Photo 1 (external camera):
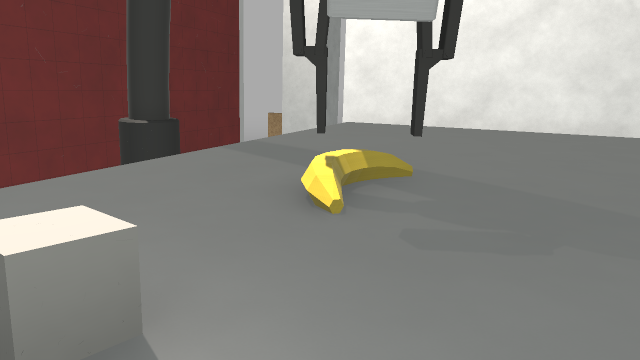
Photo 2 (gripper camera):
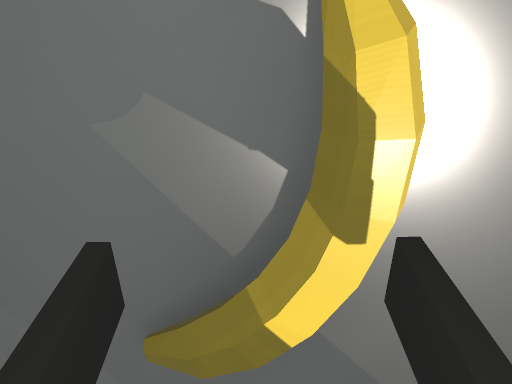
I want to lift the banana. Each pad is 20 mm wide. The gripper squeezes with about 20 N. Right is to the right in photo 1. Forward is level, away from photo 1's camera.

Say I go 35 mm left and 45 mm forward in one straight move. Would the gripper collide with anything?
No
